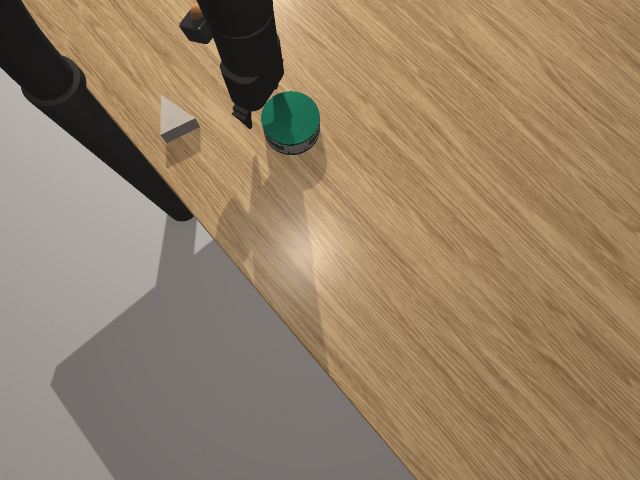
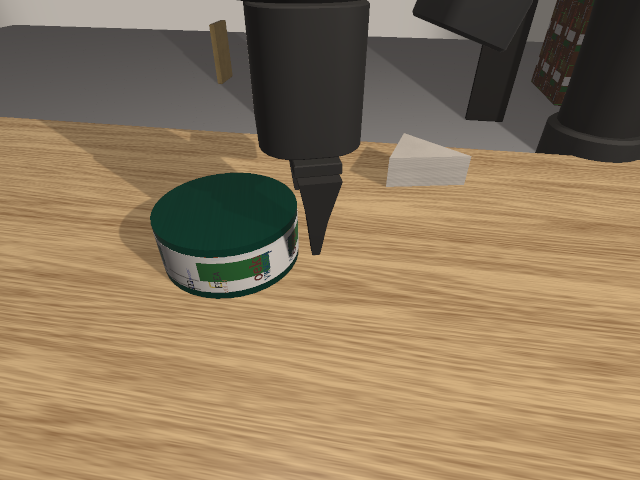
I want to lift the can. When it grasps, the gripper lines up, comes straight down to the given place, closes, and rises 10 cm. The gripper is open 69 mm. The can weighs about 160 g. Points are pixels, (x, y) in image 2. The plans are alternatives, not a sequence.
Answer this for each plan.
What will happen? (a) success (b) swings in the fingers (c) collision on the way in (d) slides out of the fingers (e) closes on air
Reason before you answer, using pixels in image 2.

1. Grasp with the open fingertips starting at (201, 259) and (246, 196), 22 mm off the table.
Way in: a finger hits the can at (199, 242).
Answer: c

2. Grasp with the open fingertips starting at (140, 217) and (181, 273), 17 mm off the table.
Way in: a finger hits the can at (178, 246).
Answer: c
